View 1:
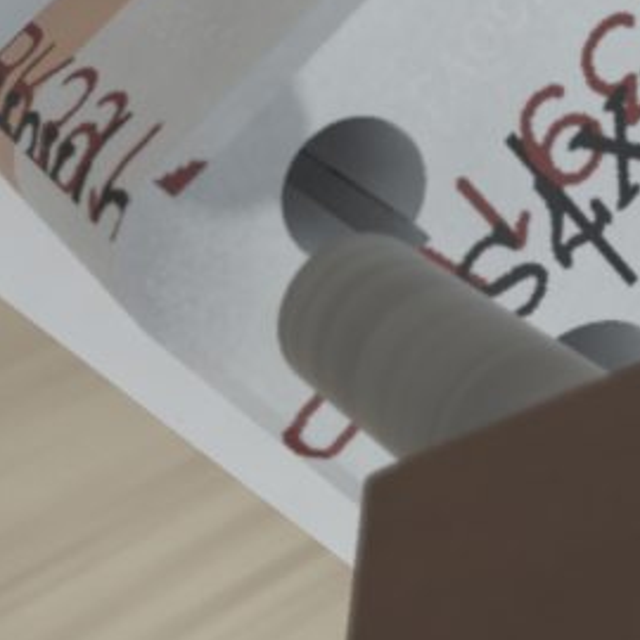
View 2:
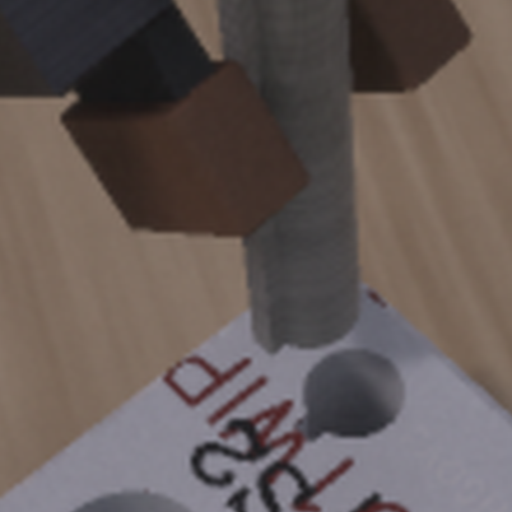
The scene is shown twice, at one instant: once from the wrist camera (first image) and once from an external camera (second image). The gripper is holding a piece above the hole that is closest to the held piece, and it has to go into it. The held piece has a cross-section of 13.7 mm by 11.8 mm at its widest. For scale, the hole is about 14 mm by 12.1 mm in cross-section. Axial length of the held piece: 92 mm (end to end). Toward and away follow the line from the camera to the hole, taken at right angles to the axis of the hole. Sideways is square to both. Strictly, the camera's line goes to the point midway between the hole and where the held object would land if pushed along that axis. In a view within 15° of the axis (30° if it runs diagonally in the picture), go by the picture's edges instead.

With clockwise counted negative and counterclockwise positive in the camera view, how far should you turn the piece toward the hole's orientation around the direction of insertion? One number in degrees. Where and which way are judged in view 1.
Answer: -4.8°

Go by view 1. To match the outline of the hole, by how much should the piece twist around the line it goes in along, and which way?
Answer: Clockwise, 4.8°.

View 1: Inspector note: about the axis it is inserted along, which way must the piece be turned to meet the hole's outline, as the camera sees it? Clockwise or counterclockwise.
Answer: clockwise

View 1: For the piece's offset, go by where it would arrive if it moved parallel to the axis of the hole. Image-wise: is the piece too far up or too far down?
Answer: Too far down

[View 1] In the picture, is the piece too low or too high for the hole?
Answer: It's too low in the picture.

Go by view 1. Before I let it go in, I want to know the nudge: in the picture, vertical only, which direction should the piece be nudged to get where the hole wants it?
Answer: Up

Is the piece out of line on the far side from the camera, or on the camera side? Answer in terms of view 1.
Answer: On the camera side, 1 mm.

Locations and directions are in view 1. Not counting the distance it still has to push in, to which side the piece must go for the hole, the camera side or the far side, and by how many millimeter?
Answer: To the far side, 1 mm.

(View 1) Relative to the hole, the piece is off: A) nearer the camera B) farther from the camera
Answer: A

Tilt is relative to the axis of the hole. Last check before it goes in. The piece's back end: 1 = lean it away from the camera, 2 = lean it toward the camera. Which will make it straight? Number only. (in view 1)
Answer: 2

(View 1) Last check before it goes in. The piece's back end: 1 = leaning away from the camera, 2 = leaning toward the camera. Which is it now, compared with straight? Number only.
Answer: 1
